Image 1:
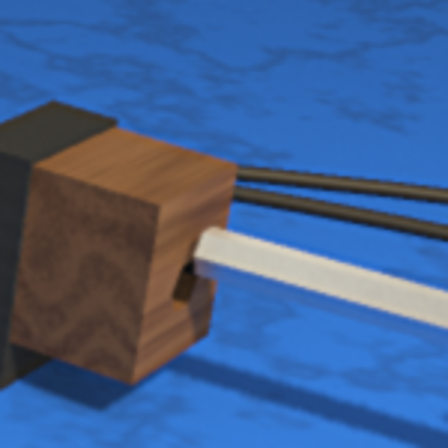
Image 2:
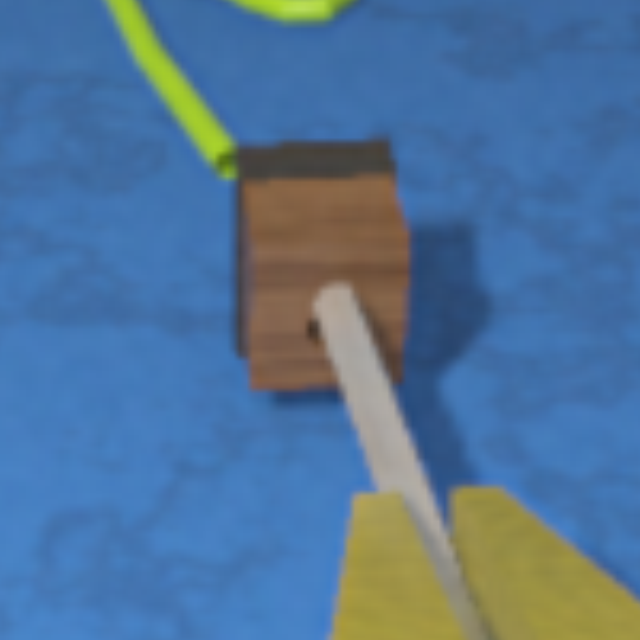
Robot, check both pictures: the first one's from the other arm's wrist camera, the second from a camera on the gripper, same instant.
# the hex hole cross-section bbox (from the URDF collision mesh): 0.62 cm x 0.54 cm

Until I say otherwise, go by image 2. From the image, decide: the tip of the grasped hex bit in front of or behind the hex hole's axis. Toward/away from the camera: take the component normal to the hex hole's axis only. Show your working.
Image 2: tip at (335, 301), hex hole at (332, 328)
Image 1: tip at (200, 249), hex hole at (185, 285)
Let g be the gap along the axis, d the offset away from image 2's camera, and s the offset to the right in image 2
s ≈ 0.9 mm
In image 2 it looks -2.9 mm out along the axis: 0.57 g + 0.82 d = -2.9
In image 1 it looks 0.4 mm out along the axis: 0.93 g + 0.21 d + 0.3 s = 0.4
Solving: g = 1.1 mm, d = -4.3 mm
Final answer: In front

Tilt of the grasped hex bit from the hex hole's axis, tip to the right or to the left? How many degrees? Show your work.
Tip at (335, 301)
30 mm back along its center line: (395, 463)
If it were straight, that would be at (367, 465)
The difference has a component of 27.6 px to the right
At about 10.19 px/mm, that's 27.6 / 10.19 = 2.7 mm
Its back end leans asin(2.7 / 30) = 5° that way, so its tip points to the left
Final answer: 5° left

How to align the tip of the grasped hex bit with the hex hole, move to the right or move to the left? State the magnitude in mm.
0.9 mm left

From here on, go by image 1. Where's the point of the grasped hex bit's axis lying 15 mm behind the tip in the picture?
(337, 288)

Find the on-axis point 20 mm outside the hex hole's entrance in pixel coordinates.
(360, 343)

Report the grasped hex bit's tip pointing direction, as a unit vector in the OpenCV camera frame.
[-0.88, -0.28, 0.40]

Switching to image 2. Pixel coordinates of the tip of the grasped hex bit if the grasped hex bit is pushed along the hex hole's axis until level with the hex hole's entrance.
(334, 296)

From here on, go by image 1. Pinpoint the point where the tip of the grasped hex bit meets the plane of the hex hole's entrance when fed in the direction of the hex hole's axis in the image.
(191, 246)

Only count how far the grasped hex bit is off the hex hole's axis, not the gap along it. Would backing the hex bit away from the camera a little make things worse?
No

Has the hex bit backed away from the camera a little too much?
No

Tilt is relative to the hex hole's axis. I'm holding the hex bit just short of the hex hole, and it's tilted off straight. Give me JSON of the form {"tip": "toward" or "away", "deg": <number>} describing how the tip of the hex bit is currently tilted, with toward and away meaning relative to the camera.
{"tip": "toward", "deg": 5}
